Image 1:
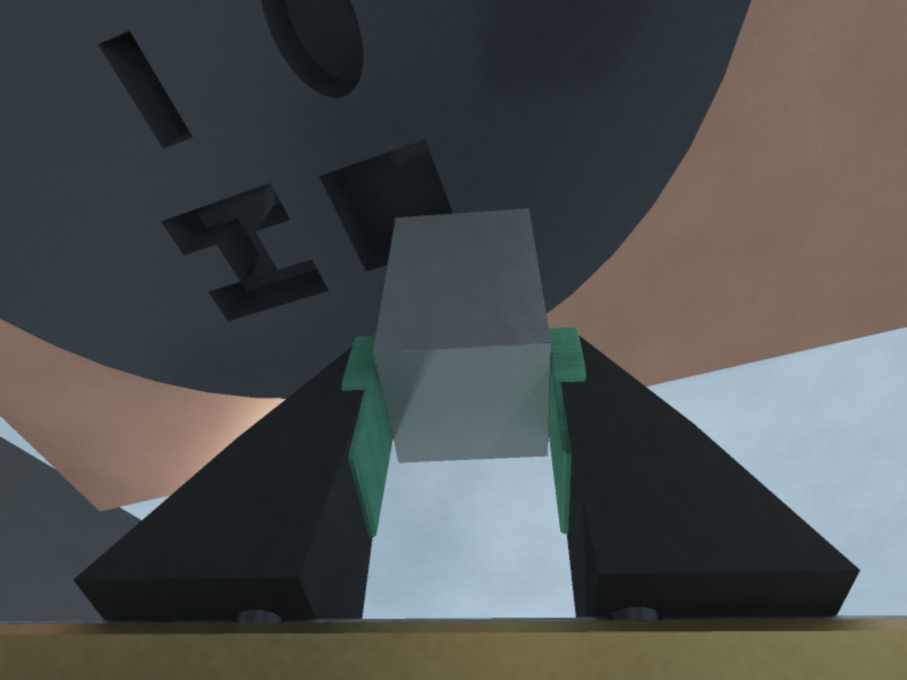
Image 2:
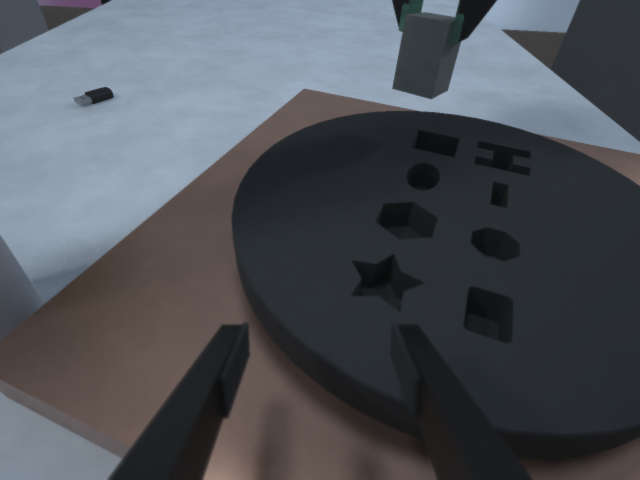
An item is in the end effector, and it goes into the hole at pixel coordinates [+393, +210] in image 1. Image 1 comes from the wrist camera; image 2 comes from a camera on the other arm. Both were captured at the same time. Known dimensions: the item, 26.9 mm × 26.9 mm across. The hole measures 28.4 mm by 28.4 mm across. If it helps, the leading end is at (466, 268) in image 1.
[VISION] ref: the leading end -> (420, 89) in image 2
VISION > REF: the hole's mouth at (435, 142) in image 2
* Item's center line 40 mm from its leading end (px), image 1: (467, 403)
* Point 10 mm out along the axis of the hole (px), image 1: (388, 226)
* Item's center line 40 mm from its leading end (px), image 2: (436, 19)
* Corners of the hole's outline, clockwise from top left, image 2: (418, 129), (459, 138), (454, 157), (410, 147)
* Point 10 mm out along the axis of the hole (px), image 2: (439, 129)
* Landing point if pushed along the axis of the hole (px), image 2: (410, 133)
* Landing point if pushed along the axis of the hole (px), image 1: (469, 211)
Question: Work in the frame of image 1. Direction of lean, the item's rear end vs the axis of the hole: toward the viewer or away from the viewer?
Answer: Away
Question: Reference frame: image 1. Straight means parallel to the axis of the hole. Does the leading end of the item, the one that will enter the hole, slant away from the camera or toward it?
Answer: toward
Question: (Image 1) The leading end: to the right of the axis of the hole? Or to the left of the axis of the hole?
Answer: Right
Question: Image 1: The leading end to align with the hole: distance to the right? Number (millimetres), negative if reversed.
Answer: -19
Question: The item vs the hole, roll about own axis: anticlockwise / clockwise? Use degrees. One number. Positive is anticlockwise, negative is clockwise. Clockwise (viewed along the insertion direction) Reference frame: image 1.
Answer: -15
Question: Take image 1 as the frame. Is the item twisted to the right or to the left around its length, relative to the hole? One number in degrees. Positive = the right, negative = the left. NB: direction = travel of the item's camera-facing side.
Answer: 15
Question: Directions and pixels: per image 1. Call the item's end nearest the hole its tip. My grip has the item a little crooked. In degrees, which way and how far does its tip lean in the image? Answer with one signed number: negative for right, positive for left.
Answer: 3°
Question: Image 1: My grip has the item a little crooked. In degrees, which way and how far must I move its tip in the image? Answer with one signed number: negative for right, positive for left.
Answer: -3°
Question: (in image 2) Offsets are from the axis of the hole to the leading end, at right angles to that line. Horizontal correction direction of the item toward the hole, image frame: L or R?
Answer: R
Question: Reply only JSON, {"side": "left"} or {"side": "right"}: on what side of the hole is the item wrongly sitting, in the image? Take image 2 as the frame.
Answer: {"side": "left"}
